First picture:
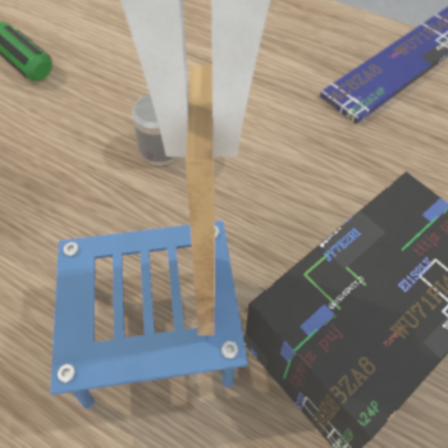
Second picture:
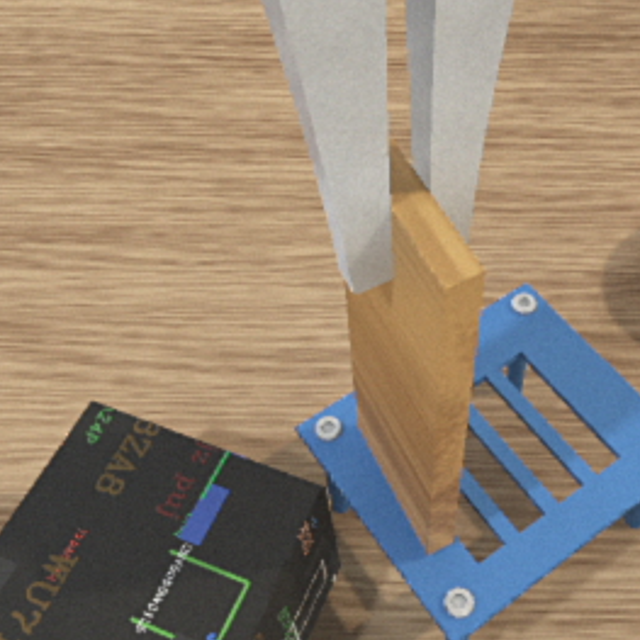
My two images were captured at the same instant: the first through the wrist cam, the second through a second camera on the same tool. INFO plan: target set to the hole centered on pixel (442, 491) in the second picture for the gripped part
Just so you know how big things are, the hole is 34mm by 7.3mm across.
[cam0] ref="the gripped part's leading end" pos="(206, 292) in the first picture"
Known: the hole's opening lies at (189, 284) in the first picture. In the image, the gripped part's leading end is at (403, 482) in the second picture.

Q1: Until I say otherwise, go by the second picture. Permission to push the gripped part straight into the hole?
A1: No. Swing the gripped part's tail end 3 deg further from the camera, pivoting on its bottom. Roll it 8 deg anticlockwise, as seen from its tail end. Shift the gripped part 8.3 mm to the right and 0.9 mm nearer to the camera. Then push it straight in.
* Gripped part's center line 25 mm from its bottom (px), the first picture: (205, 259)
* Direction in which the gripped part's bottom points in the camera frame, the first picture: [0.00, 0.67, 0.74]
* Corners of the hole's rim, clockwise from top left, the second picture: (382, 443), (409, 425), (505, 543), (478, 564)
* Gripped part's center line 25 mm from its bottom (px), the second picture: (403, 430)
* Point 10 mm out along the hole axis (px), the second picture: (442, 470)
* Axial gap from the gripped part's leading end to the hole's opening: 3.0 mm
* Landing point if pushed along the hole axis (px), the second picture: (403, 488)
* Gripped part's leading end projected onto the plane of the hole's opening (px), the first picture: (207, 296)
